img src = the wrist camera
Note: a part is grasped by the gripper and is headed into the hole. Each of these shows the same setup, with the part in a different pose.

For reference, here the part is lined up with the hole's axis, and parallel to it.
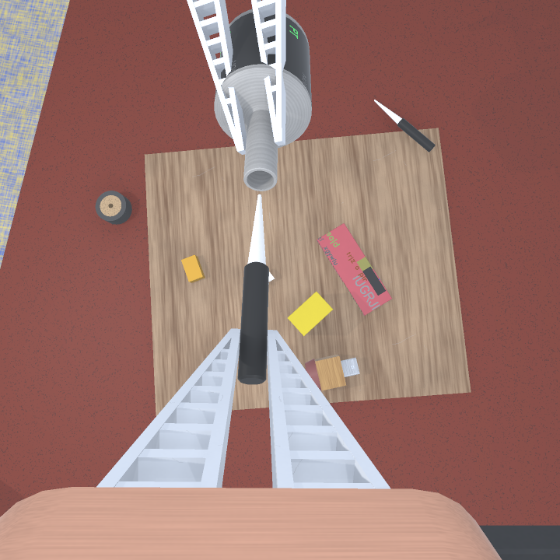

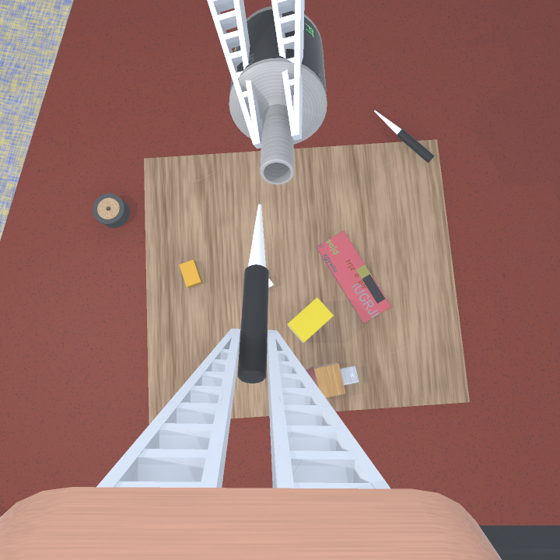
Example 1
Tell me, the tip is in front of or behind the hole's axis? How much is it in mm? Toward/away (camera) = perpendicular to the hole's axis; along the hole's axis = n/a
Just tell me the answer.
Behind, 13 mm

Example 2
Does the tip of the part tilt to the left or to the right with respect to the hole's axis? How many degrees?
0.0 deg

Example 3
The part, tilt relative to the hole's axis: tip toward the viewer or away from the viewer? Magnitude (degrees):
Away, 3.7 deg

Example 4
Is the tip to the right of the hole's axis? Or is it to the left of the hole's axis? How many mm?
Left, 9 mm

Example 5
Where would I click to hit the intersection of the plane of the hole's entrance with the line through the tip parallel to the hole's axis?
[260, 189]

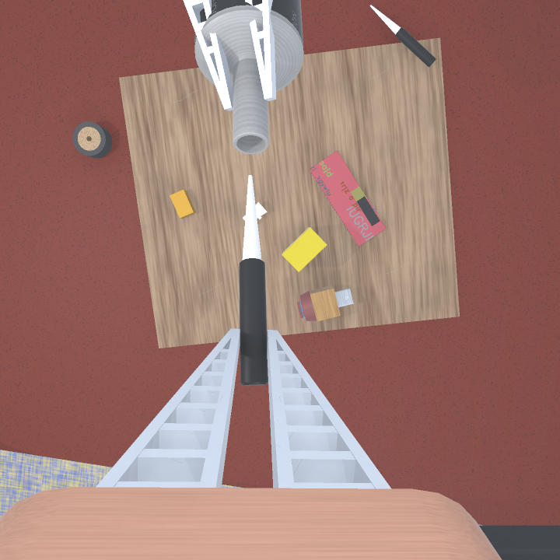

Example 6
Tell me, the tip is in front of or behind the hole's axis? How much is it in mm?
In front, 1 mm

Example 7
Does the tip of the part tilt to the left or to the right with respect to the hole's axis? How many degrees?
Left, 0.3 deg

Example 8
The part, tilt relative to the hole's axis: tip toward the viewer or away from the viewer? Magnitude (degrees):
Toward, 0.5 deg

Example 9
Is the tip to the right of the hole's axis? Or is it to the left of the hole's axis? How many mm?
Left, 1 mm

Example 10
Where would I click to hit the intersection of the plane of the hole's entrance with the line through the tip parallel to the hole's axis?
[249, 142]

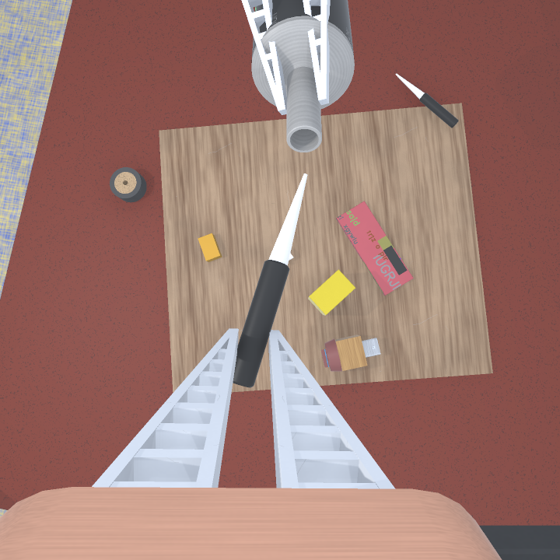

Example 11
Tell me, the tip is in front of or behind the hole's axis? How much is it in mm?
In front, 6 mm

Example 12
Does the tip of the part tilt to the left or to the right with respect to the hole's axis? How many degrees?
Right, 17.6 deg

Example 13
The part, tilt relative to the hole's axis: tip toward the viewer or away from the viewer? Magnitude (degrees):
Toward, 17.2 deg

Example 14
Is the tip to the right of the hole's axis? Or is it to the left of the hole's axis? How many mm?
0 mm

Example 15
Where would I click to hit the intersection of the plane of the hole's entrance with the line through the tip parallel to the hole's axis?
[304, 130]

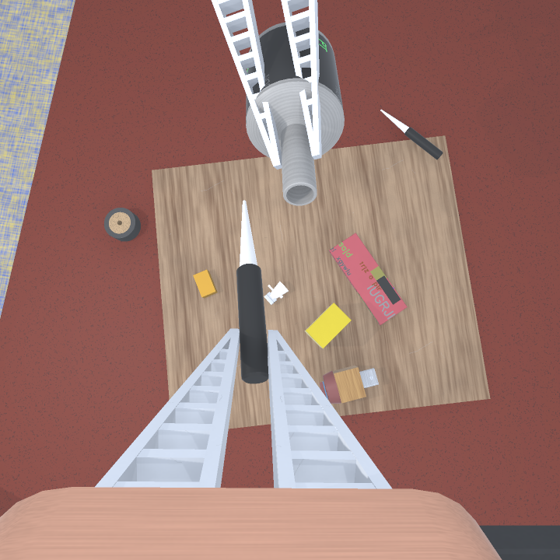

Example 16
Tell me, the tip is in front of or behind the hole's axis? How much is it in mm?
Behind, 4 mm

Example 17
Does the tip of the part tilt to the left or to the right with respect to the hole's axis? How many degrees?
Left, 3.7 deg

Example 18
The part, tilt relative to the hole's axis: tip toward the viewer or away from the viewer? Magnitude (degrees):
Away, 2.2 deg

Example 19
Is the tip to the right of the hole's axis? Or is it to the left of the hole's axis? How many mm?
Left, 30 mm

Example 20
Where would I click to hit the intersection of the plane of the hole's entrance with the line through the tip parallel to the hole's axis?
[244, 201]

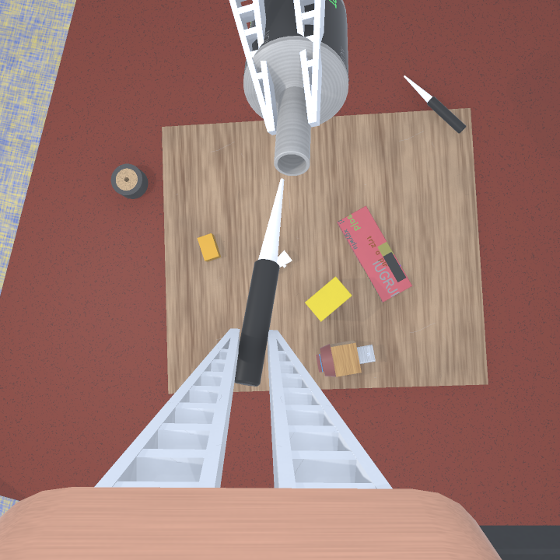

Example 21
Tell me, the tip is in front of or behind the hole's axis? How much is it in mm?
0 mm

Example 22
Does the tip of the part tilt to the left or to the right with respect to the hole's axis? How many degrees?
Right, 5.9 deg

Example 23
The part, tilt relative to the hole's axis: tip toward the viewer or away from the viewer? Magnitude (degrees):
Toward, 8.4 deg

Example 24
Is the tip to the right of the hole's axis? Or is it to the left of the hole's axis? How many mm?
Left, 4 mm

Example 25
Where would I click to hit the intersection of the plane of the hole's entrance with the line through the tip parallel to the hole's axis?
[283, 164]

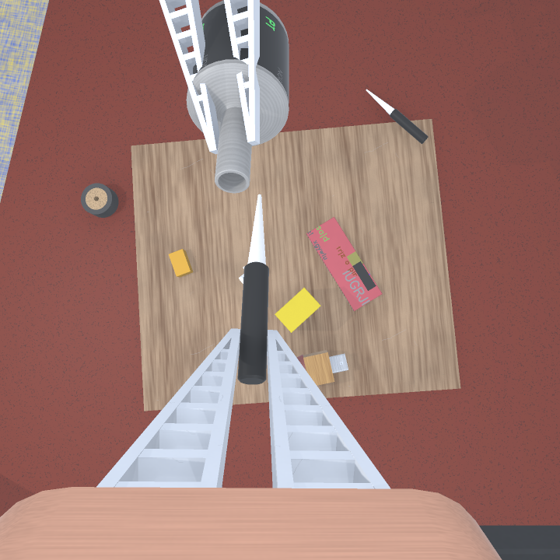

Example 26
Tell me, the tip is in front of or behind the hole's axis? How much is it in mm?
Behind, 5 mm

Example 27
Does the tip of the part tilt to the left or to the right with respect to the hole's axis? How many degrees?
Right, 0.1 deg

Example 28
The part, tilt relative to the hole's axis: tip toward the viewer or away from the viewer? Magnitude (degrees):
Away, 1.8 deg

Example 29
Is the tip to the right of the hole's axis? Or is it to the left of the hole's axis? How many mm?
Right, 15 mm

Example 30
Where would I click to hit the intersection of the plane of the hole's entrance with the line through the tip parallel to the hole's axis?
[259, 190]

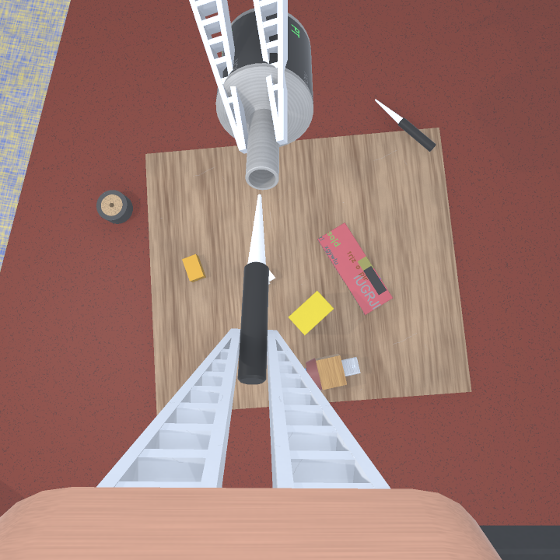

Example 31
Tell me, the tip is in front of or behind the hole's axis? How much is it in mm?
0 mm

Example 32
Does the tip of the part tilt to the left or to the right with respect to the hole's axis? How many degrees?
0.0 deg

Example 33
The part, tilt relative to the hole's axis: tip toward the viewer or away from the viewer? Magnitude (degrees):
0.0 deg

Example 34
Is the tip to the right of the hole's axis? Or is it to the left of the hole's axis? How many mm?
Left, 1 mm

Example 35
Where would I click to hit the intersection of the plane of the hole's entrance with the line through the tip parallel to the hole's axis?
[260, 179]
